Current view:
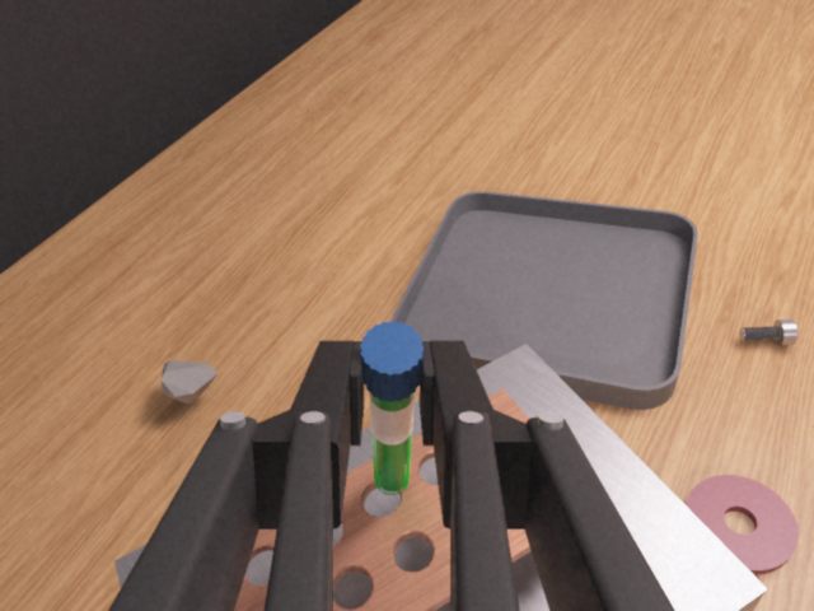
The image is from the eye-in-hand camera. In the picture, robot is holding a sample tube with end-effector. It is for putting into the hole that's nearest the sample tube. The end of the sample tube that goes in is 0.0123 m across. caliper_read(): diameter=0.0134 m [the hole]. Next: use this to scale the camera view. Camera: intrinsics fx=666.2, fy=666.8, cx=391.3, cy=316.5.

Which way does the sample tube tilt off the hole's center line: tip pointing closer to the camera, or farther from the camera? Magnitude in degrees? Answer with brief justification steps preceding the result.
If it were straight, the sample tube would be seen about 32° from end-on
It's seen about 21° from end-on
Its tail end leans 32 - 21 = 11° closer to the camera, so its tip points farther from the camera
Final answer: Farther, 11 deg
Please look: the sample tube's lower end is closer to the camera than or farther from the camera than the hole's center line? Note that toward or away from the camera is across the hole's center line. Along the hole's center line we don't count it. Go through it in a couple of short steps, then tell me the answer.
Tip at (391, 478), hole at (381, 498)
Gap along the axis ≈ 3.5 mm
Pushed straight in, it lands at (393, 484)
Its miss has a component of 10.0 px farther from the camera
Scale that way ≈ 2.54 px/mm
Offset = 10.0 / 2.54 = 3.9 mm
Final answer: Farther
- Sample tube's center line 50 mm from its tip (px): (391, 413)
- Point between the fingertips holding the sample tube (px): (391, 373)
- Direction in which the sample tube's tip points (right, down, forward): [0.00, 0.57, 0.82]
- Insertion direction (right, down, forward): [0.14, 0.69, 0.71]
